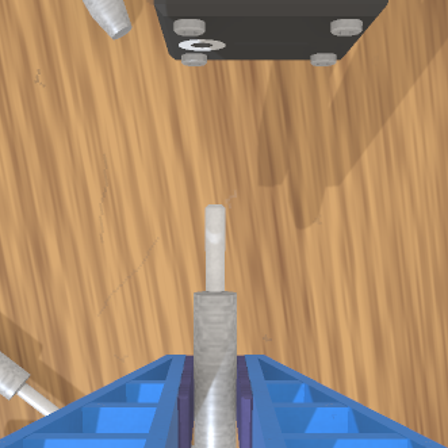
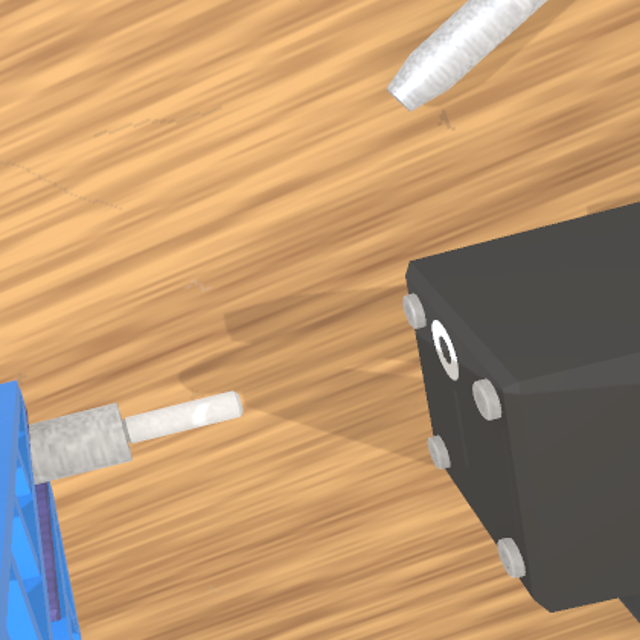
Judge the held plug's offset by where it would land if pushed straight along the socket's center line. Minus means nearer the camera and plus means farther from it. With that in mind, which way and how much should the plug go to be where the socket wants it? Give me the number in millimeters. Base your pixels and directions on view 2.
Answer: -4.1 mm
